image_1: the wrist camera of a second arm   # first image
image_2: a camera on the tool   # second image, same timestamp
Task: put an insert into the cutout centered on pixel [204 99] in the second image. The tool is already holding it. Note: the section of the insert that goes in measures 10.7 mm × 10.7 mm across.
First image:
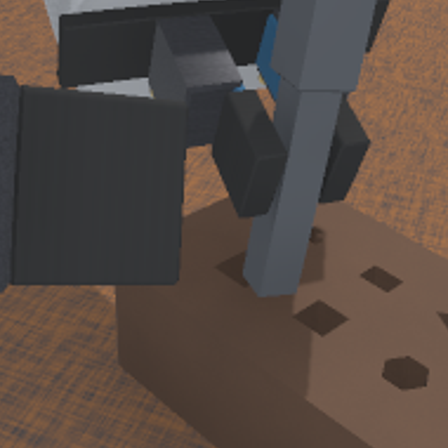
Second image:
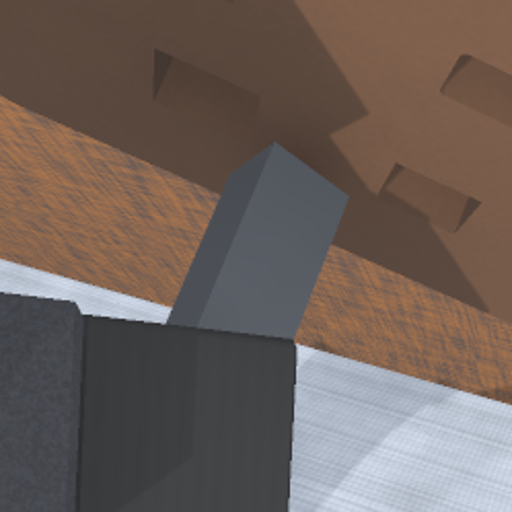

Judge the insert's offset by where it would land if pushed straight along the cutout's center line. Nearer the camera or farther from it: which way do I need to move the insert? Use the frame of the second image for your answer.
Nearer the camera.

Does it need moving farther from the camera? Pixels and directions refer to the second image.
No.

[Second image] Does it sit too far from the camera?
Yes.

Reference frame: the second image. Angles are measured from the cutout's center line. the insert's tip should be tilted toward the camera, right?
yes

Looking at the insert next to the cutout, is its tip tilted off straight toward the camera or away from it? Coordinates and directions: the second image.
Its tip is tilted off away from the camera.

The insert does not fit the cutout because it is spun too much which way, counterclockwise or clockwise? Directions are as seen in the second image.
clockwise

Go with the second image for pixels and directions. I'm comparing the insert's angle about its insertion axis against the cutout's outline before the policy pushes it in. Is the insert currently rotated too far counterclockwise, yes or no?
No.

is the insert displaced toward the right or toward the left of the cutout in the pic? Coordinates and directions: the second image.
toward the right

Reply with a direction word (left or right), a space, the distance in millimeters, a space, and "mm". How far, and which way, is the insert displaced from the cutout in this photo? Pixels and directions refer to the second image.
right 12.5 mm

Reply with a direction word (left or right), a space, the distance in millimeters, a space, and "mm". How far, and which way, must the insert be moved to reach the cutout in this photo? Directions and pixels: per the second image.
left 12.5 mm
